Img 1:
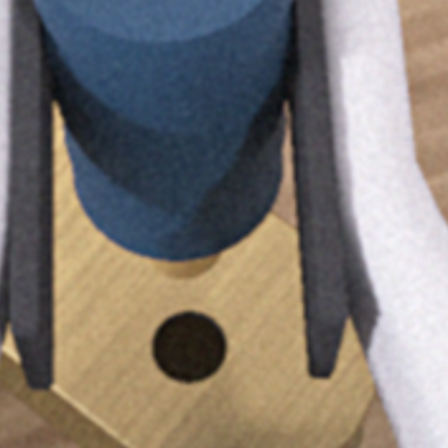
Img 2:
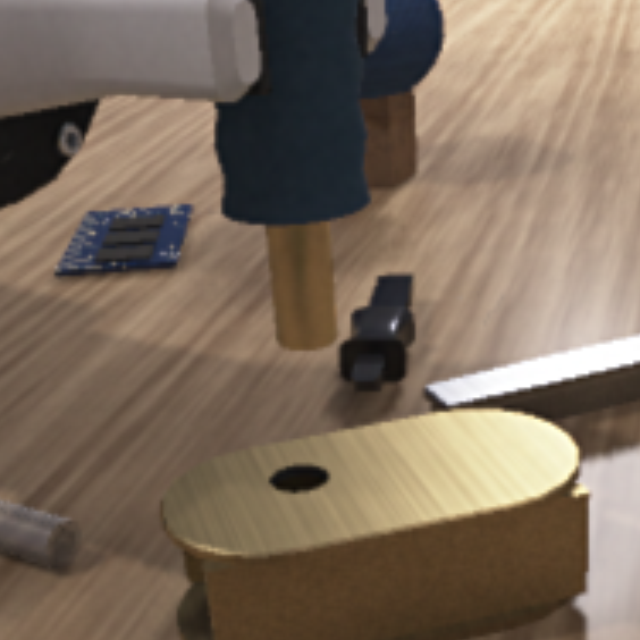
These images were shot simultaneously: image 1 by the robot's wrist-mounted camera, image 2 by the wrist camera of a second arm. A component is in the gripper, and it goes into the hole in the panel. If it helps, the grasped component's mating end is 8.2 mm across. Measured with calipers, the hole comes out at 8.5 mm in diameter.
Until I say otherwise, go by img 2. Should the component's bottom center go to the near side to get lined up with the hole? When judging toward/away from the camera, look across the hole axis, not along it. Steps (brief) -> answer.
Img 2: bottom at (307, 340), hole at (299, 478)
Img 1: bottom at (183, 242), hole at (189, 346)
Let g be the gap along the axis, d the offset away from img 2's camera, and s the offset to the right in img 2
s ≈ 2.9 mm
In img 2 it looks 18.0 mm out along the axis: 0.89 g + 0.46 d = 18.0
In img 1 it looks -0.2 mm across the axis (right is positive): -0.8 d - 0.6 s = -0.2
Solving: g = 21.2 mm, d = -1.9 mm
=> no
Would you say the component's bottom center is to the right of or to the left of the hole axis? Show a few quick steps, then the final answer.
Bottom at (307, 340), hole at (299, 478)
Gap along the axis ≈ 21.3 mm
Pushed straight in, it lands at (320, 482)
Its miss has a component of 20.6 px right
Scale that way ≈ 7.15 px/mm
Offset = 20.6 / 7.15 = 2.9 mm
=> right
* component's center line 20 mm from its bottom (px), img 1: (177, 153)
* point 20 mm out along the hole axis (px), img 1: (186, 279)
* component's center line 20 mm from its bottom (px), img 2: (294, 189)
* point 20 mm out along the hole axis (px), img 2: (286, 345)
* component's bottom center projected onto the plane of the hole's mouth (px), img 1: (186, 317)
